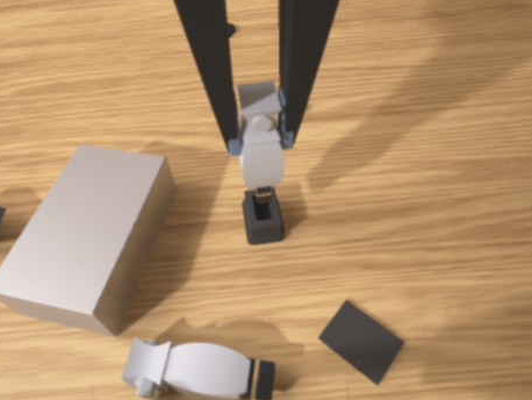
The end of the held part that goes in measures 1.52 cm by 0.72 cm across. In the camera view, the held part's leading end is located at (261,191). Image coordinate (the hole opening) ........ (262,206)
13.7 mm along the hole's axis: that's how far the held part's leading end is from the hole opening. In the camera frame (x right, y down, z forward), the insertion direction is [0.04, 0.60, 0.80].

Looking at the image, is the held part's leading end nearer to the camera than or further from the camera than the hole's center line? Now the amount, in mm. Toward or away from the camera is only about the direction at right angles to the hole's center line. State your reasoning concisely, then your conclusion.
Tip at (261,191), hole at (262,206)
Gap along the axis ≈ 13.7 mm
Pushed straight in, it lands at (262,206)
Its miss has a component of 0.0 px further from the camera
Scale that way ≈ 1.52 px/mm
Offset = 0.0 / 1.52 = 0.0 mm
Final answer: 0.0 mm
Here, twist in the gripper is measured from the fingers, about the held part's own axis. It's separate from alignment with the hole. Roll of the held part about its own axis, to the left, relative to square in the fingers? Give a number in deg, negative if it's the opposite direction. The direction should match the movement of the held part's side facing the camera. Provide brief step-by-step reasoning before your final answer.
Across its tip, its midline runs from (255,192) to (268,190)
Square in the fingers, that would run from (255,192) to (268,190)
So it's rolled about 0°
Final answer: 0
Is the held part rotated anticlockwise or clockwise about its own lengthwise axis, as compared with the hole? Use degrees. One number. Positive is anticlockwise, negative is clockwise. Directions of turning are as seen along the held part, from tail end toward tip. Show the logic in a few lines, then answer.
Across its tip, its midline runs from (255,192) to (268,190)
Matched to the hole, that would run from (255,192) to (268,190)
So it's rolled about 0°
Final answer: 0
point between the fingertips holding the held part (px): (260,144)
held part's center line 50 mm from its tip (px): (259,121)
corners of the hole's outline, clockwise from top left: (251,195), (268,192), (273,218), (256,221)
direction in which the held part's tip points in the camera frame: [0.04, 0.60, 0.80]
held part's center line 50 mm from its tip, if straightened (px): (259,121)
